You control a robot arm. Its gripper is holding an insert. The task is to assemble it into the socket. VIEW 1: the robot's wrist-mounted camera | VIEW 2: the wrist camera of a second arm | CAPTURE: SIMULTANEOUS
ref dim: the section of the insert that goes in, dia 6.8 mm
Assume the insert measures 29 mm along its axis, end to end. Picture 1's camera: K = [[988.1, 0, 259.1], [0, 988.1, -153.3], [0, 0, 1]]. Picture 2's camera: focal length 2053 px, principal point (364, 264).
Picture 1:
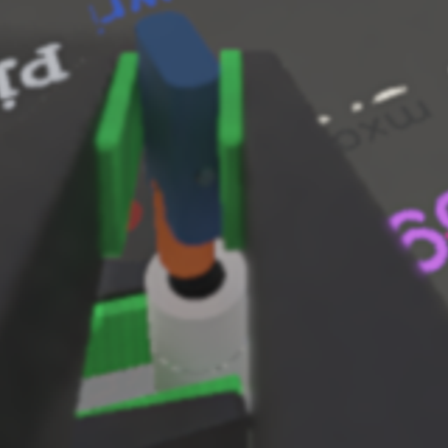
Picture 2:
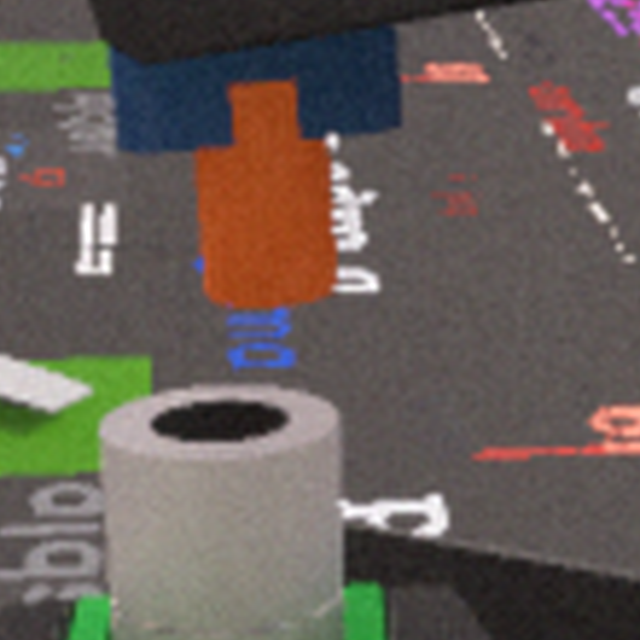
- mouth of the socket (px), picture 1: (196, 276)
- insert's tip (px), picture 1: (187, 255)
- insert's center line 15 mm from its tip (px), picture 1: (181, 152)
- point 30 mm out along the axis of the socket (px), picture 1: (186, 80)
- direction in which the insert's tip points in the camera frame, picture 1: [0.01, 0.92, 0.39]
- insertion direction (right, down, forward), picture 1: [0.01, 0.90, 0.43]
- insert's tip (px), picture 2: (272, 292)
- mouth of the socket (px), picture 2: (219, 420)
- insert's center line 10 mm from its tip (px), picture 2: (257, 97)
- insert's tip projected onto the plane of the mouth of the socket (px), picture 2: (277, 428)
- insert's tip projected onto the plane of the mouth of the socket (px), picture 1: (189, 299)
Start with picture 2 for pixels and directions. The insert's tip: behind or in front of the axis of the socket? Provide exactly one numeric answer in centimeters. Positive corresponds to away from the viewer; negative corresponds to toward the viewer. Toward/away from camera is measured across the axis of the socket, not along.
-0.17
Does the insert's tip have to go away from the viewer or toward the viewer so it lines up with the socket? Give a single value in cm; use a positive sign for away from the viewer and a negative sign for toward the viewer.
0.17
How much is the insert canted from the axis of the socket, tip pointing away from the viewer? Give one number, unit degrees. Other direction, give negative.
-1
